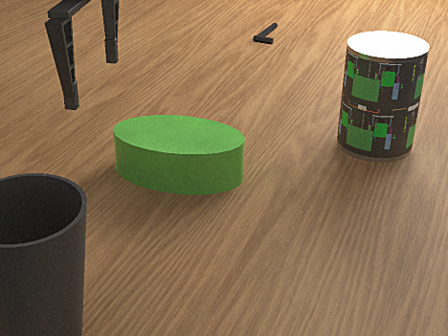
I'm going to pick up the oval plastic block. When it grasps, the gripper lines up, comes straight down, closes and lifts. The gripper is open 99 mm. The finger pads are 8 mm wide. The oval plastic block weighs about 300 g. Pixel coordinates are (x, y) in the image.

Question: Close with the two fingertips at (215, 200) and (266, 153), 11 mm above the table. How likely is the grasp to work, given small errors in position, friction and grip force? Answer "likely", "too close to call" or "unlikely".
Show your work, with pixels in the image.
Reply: Way in: clear.
The fingers overlap it by 32 mm from their tips.
They only catch its edge, so the first finger pushes it aside.
Answer: unlikely
